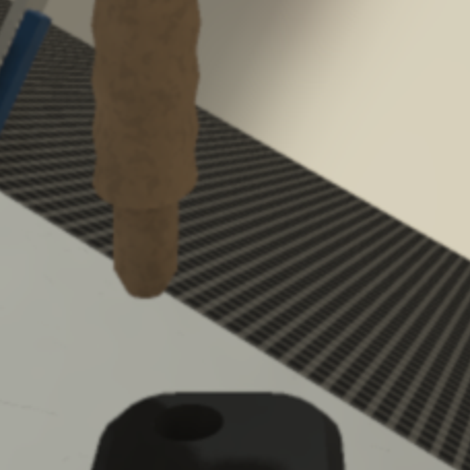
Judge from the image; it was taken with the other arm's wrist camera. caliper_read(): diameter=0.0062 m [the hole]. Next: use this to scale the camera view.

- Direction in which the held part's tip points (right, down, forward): [-0.05, 0.93, 0.36]
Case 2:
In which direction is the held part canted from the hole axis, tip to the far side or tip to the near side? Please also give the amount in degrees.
Far side, 1.4°
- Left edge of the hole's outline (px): [152, 424]
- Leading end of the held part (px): [145, 290]
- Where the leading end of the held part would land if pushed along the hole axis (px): [150, 407]
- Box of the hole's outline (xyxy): [152, 404, 223, 441]
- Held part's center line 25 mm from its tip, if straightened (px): [132, 0]
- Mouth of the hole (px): [188, 422]
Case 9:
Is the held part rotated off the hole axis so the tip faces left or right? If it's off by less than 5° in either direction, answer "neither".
neither
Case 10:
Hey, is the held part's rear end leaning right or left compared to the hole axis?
Right
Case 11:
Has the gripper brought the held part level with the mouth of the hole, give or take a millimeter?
No
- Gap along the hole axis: 11.5 mm
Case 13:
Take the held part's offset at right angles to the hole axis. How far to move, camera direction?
2.8 mm toward the camera.
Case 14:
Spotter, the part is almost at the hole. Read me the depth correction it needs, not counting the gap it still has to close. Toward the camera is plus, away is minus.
+2.8 mm
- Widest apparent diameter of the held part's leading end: 37 px
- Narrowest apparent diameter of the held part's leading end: 16 px
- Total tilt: 2.9°
